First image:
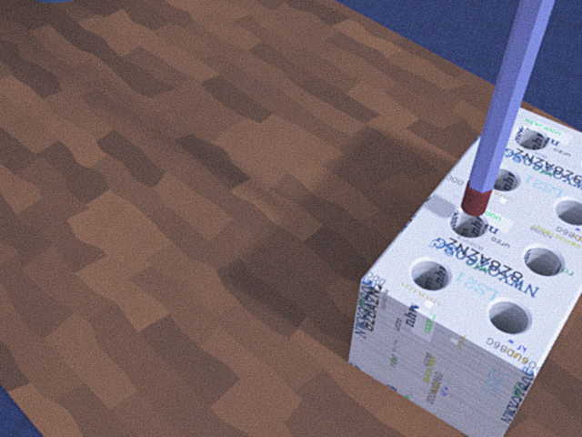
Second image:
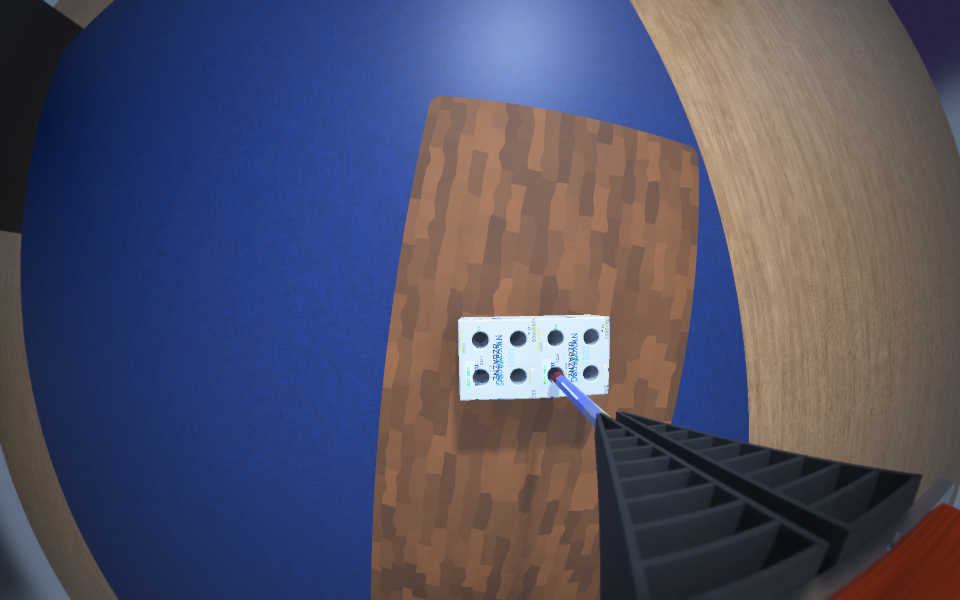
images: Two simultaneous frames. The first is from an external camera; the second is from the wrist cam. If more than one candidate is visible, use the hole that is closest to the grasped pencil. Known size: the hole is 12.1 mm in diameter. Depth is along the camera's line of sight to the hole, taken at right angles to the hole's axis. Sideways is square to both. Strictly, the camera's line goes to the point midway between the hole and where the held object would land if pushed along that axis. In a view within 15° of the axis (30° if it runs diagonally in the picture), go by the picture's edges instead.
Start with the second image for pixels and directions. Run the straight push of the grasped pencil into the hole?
Yes. It's lined up and straight, so push it straight in.

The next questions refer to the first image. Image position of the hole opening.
(468, 222)

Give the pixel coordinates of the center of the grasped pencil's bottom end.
(472, 209)

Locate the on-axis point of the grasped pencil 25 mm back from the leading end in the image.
(489, 153)

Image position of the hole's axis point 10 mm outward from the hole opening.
(474, 202)

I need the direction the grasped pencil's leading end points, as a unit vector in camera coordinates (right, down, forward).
[-0.03, 0.67, 0.74]

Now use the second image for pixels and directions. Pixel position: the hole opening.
(555, 375)

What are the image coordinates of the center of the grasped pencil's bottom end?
(557, 377)

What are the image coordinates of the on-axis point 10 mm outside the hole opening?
(558, 378)

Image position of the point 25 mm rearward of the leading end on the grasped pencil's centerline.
(565, 385)

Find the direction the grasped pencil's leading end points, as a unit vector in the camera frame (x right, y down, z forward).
[0.00, 0.01, 1.00]

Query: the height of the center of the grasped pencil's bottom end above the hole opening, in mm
7

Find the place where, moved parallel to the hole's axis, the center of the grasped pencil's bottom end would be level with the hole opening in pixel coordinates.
(555, 375)

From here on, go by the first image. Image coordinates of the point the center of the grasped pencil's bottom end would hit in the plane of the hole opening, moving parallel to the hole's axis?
(468, 222)

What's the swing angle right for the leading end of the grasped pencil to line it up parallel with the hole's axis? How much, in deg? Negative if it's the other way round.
0

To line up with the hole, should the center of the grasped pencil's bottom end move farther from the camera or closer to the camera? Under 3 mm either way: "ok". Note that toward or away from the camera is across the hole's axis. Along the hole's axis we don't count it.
ok
